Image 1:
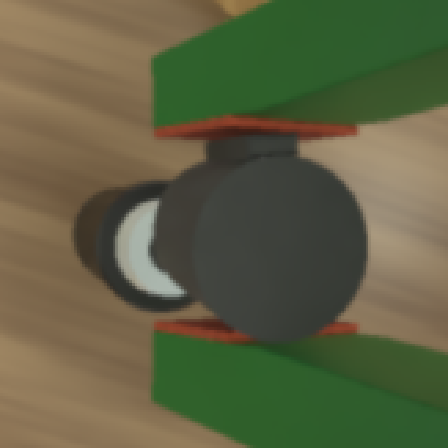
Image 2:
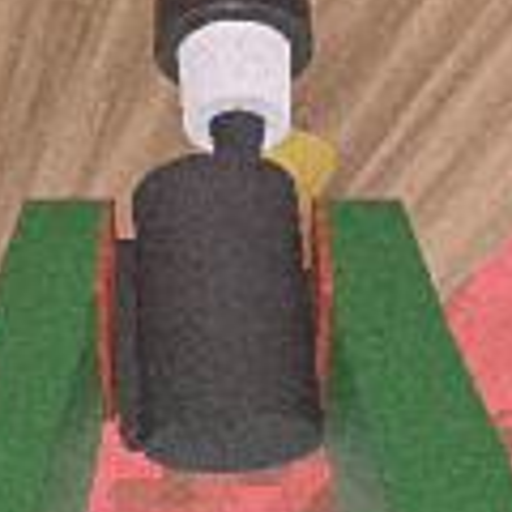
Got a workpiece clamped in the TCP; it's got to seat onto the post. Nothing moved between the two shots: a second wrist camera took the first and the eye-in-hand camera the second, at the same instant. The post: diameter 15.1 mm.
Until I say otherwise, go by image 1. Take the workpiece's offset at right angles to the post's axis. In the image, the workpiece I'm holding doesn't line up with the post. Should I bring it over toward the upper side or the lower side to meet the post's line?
lower
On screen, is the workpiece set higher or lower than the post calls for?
higher
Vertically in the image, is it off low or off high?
High
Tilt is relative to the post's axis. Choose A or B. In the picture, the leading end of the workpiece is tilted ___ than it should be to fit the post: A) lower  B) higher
B
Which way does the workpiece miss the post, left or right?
right
